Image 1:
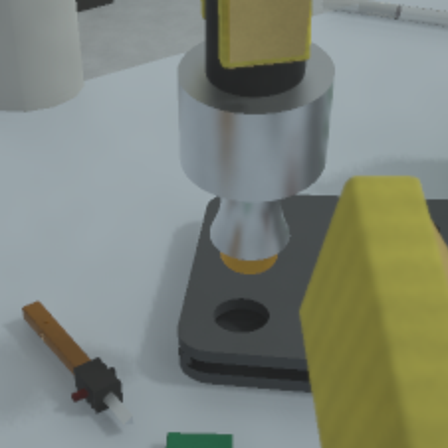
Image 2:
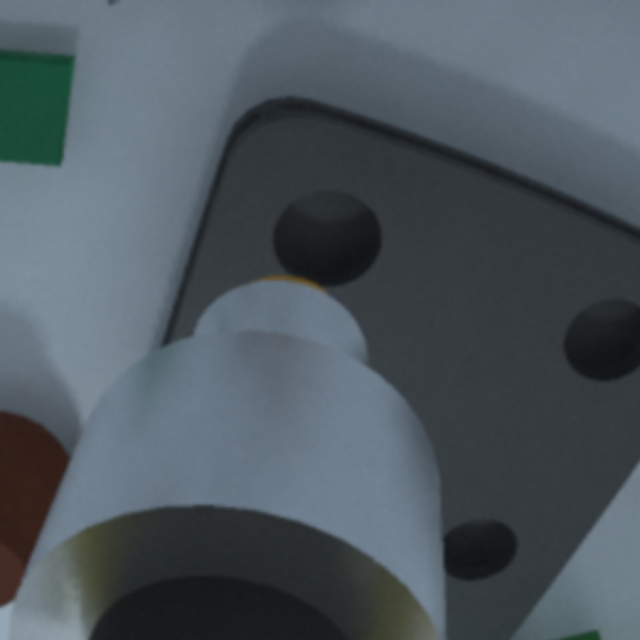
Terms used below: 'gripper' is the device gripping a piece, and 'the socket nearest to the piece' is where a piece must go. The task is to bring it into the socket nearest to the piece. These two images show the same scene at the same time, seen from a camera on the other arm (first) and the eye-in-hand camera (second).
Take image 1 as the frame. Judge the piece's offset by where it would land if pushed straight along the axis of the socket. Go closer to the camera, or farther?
Farther.
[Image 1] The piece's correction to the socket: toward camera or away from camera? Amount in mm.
Away from camera, 9 mm.
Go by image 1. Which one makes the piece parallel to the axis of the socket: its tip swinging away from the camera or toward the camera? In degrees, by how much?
toward, 9°
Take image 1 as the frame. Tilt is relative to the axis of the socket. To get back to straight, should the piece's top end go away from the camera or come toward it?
Away
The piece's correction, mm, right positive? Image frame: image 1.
-2 mm
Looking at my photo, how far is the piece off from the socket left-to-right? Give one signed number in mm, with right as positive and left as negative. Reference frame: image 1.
+2 mm
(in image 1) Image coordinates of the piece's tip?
(248, 255)
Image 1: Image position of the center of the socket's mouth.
(241, 315)
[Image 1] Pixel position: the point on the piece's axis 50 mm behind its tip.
(253, 114)
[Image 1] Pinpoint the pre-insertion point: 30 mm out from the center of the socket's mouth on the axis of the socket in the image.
(240, 236)
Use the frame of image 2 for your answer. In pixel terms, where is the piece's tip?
(284, 326)
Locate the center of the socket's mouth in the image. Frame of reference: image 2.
(327, 239)
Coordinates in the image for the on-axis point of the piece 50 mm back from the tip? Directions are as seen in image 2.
(242, 573)
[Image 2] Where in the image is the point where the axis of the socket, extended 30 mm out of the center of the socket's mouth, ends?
(354, 326)
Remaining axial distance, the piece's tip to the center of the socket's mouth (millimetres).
29 mm
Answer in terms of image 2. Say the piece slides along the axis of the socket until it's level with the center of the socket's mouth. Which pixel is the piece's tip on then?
(269, 242)
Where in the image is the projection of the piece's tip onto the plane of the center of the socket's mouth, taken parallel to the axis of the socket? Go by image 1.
(249, 333)
